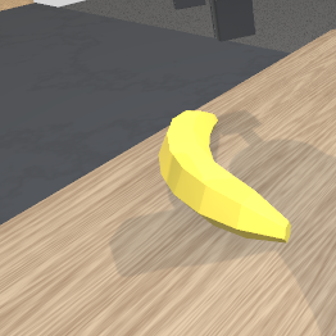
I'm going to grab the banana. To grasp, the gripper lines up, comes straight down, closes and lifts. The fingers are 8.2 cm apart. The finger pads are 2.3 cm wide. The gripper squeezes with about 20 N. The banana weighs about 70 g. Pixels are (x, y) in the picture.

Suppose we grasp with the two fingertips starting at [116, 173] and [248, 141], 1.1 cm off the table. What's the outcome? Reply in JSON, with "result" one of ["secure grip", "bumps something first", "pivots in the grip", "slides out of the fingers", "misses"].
{"result": "secure grip"}
